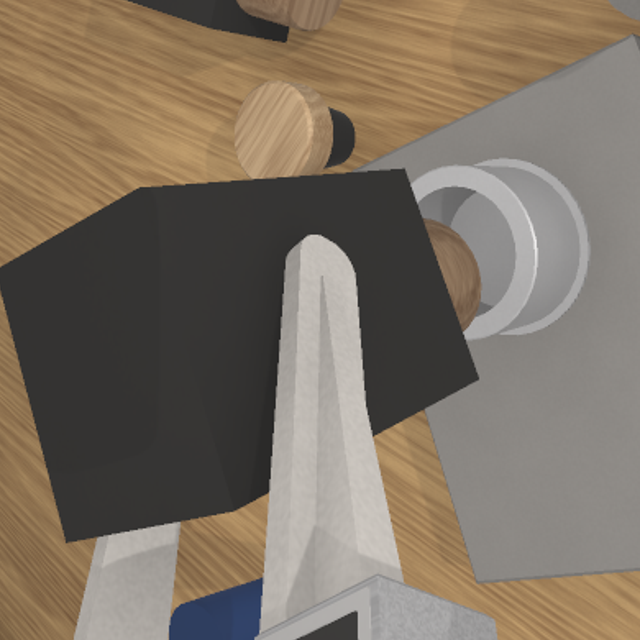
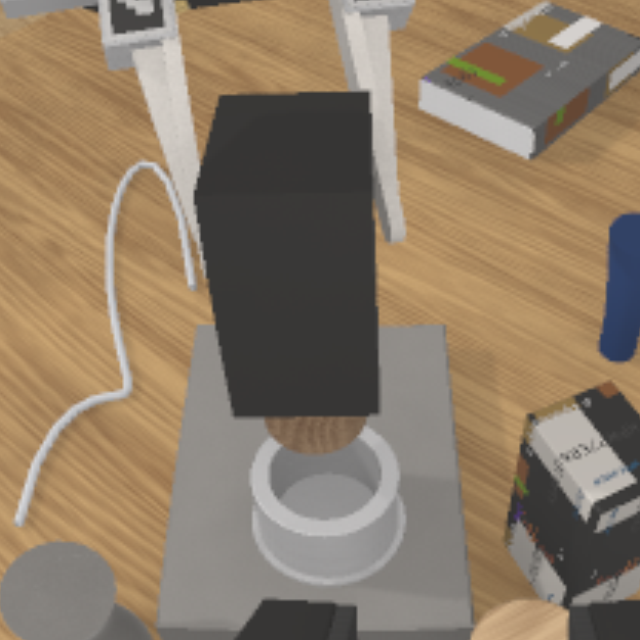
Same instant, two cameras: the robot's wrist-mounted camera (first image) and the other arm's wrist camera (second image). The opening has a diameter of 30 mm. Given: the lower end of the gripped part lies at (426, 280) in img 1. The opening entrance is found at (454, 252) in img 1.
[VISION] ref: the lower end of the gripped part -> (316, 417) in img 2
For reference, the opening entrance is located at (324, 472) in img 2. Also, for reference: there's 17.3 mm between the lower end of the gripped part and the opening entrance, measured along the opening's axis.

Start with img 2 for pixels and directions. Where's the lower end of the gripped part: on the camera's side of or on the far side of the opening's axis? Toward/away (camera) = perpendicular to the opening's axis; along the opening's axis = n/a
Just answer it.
Far side
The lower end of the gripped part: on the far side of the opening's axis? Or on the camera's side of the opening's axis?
Far side
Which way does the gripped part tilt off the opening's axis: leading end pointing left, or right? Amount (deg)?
Right, 1.4°
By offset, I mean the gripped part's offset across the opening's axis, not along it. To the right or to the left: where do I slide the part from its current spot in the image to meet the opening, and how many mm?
To the right, 1 mm
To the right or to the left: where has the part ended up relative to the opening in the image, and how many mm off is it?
To the left, 1 mm
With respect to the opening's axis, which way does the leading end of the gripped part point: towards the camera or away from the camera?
Towards
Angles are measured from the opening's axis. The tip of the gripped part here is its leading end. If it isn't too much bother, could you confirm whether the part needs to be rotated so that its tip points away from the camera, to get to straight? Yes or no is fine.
Yes
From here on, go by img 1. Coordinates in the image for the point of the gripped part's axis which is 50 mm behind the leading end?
(270, 326)
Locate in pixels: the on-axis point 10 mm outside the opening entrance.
(431, 255)
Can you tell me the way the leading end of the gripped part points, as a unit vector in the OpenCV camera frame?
[0.60, -0.06, 0.80]
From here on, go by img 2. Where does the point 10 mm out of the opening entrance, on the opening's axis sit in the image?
(323, 451)
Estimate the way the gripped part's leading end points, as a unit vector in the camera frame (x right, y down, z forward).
[-0.03, 0.84, 0.54]
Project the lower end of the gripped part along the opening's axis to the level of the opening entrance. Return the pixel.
(319, 456)
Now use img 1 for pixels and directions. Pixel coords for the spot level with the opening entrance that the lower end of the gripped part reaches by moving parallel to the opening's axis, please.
(467, 273)
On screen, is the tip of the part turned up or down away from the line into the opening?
up
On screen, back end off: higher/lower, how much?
Lower, 3.3°
